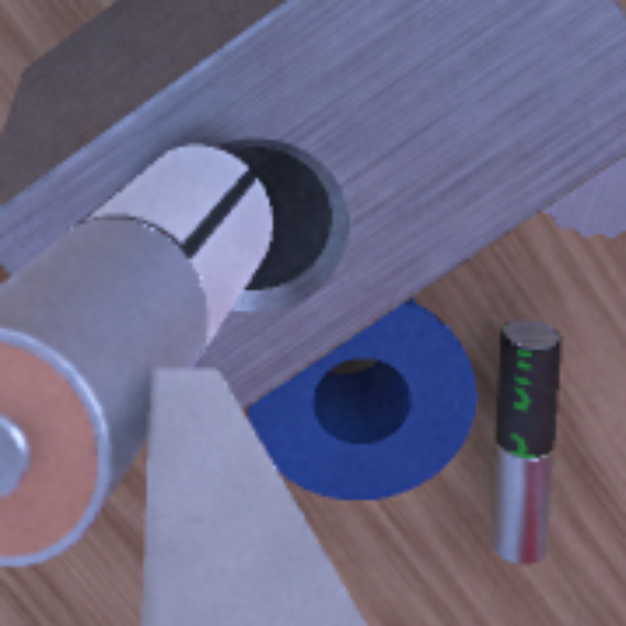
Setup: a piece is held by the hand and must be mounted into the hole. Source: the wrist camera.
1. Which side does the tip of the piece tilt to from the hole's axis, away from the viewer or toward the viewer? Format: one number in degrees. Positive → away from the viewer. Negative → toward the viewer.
+12
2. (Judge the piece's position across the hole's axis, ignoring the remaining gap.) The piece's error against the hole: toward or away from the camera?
Toward
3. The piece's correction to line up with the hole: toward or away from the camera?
Away
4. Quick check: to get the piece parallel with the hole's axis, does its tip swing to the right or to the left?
left
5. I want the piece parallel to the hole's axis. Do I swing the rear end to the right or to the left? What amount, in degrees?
14° right
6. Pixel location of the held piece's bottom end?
(200, 217)
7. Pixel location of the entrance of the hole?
(254, 226)
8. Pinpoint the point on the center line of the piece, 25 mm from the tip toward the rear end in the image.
(143, 281)
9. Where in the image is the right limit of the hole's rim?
(333, 220)
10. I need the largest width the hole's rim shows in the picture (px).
158
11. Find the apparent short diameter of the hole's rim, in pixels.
144
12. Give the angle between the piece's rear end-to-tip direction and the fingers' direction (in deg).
19
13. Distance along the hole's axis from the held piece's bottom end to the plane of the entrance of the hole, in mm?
3.7 mm
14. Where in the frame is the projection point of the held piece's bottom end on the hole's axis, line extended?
(256, 240)
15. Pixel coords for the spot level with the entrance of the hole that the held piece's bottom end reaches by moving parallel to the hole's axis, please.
(199, 204)
